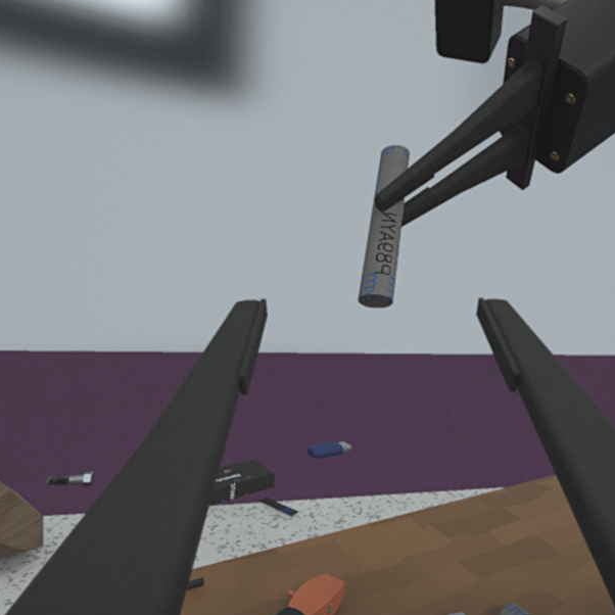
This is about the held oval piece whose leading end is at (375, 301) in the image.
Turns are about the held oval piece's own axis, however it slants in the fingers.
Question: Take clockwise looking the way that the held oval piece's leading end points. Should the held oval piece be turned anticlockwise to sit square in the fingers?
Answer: yes
